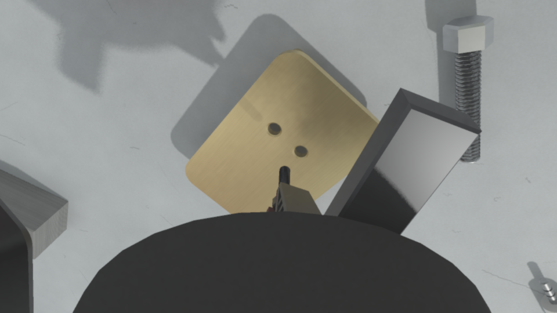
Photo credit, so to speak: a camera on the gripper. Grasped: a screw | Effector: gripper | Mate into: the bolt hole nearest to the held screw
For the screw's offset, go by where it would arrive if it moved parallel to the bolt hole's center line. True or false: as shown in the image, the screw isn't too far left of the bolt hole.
False
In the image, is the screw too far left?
Yes
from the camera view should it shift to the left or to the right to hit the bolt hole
to the right
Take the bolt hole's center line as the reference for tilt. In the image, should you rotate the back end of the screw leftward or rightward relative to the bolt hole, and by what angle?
Leftward, 12°
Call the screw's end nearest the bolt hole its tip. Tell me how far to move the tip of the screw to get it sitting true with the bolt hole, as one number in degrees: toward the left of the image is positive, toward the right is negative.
-12°
